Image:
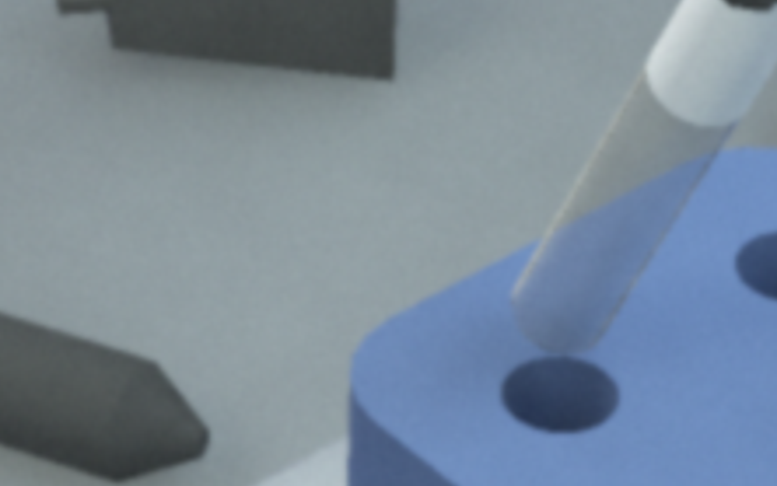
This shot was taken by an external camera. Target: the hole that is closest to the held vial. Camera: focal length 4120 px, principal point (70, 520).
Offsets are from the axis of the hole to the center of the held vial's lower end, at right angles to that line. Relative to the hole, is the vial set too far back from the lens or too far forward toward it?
Too far back from the lens, 7.4 mm.

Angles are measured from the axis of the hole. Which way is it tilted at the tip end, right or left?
left

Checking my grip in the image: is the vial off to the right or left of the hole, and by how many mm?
Left, 1.0 mm

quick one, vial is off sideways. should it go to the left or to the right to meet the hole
to the right

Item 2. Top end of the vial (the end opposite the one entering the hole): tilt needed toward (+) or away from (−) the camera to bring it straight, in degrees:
-14.5°

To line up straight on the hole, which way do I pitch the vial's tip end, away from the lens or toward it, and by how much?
Toward the lens, 14.5°

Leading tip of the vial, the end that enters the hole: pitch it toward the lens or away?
Toward the lens
